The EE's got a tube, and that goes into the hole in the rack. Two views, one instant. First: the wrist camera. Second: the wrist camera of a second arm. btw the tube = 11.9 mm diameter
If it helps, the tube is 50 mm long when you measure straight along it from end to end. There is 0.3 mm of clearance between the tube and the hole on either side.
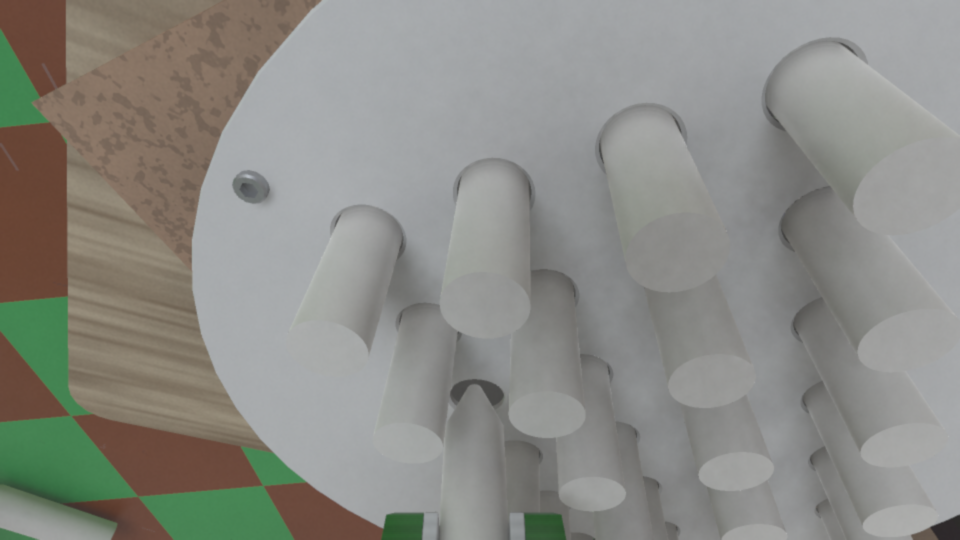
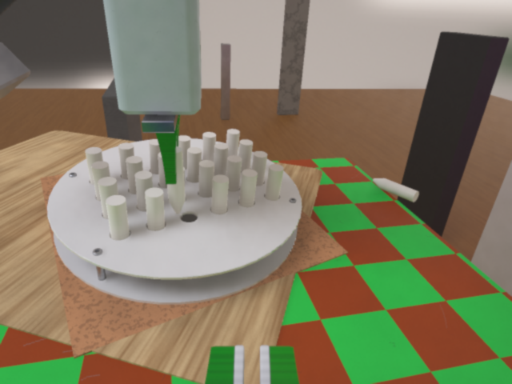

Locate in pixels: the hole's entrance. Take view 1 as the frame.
(476, 398)

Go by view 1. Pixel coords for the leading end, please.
(474, 388)

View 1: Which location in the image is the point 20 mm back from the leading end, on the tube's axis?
(474, 470)

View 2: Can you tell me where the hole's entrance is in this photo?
(188, 216)

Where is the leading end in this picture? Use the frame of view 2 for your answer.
(177, 212)

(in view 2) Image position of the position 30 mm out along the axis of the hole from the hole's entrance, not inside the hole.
(189, 182)

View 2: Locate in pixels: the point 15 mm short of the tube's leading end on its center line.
(176, 195)

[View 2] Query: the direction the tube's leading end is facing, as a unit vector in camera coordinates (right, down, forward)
[-0.04, 0.87, 0.49]

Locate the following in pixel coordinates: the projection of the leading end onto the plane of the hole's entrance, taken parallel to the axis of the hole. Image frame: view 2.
(177, 216)

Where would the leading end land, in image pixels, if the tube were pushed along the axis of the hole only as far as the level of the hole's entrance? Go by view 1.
(475, 376)

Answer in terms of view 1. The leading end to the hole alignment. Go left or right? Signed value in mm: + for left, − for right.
-1

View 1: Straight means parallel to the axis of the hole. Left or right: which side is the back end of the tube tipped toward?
Right

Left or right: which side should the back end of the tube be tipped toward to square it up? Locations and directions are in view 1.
Left

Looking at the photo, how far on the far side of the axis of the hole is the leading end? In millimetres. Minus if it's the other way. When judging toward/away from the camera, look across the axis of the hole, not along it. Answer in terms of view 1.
-8

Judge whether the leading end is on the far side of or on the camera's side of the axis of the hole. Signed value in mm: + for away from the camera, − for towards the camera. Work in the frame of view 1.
-8

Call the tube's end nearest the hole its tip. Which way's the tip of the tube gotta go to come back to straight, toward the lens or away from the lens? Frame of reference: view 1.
Toward

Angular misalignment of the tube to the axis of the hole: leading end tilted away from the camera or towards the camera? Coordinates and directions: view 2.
Towards
